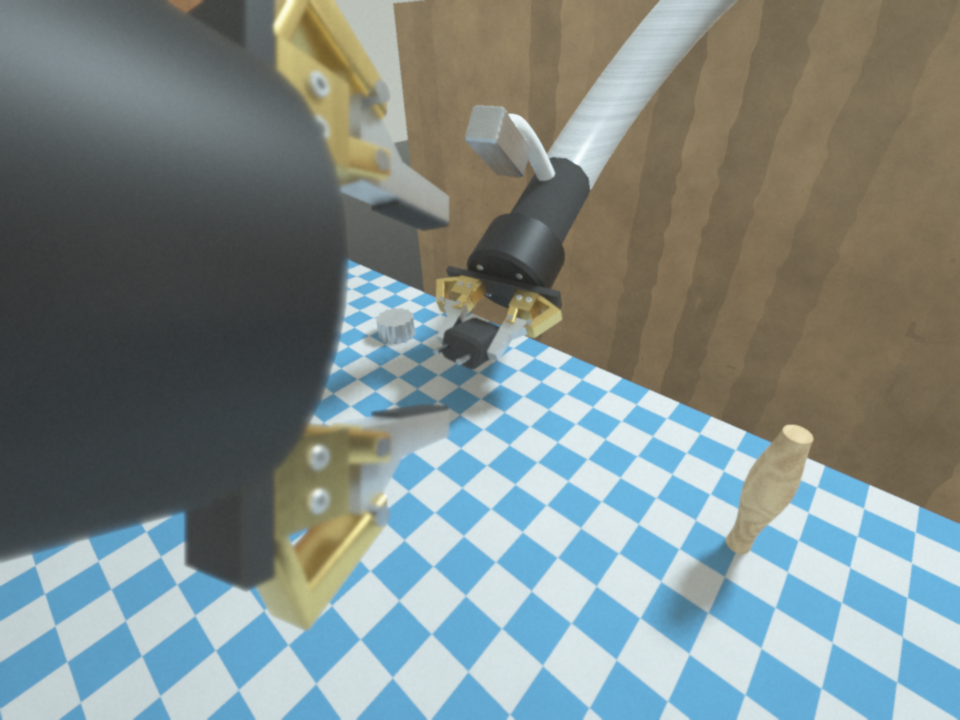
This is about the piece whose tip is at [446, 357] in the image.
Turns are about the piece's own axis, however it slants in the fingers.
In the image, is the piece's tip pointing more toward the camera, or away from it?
Toward
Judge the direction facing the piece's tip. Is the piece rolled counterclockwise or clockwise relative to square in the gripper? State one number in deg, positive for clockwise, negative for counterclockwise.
6.0
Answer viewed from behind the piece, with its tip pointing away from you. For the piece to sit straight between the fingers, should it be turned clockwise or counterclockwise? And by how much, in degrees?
Clockwise, 6.0°
